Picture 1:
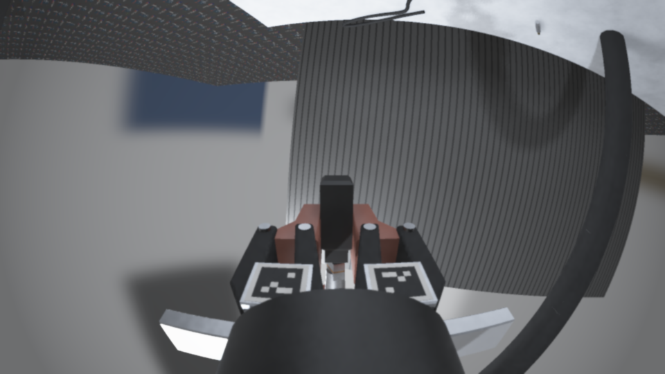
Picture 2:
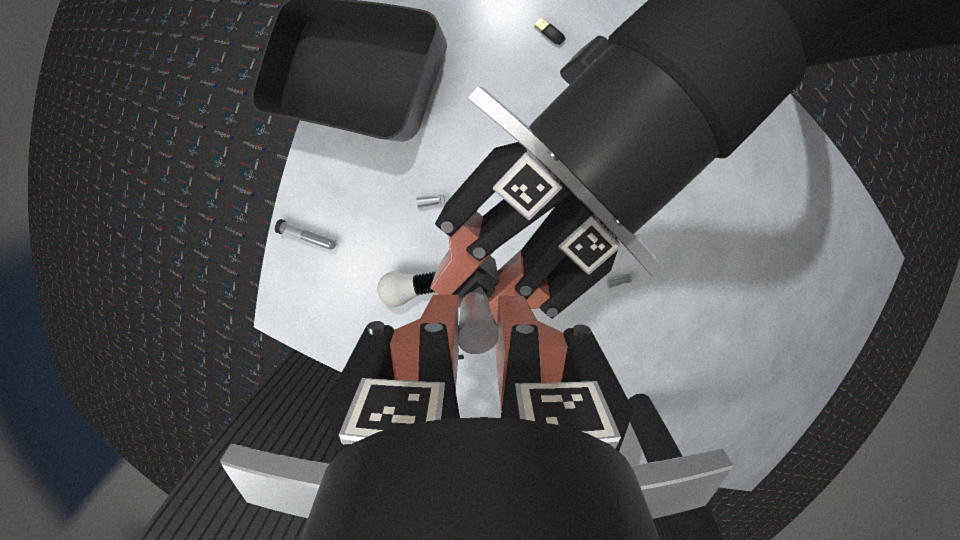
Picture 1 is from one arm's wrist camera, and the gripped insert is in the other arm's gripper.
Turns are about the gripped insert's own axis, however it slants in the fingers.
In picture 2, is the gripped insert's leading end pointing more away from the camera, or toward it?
away
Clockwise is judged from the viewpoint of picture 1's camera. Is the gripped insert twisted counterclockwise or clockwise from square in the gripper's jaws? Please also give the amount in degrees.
31 degrees clockwise
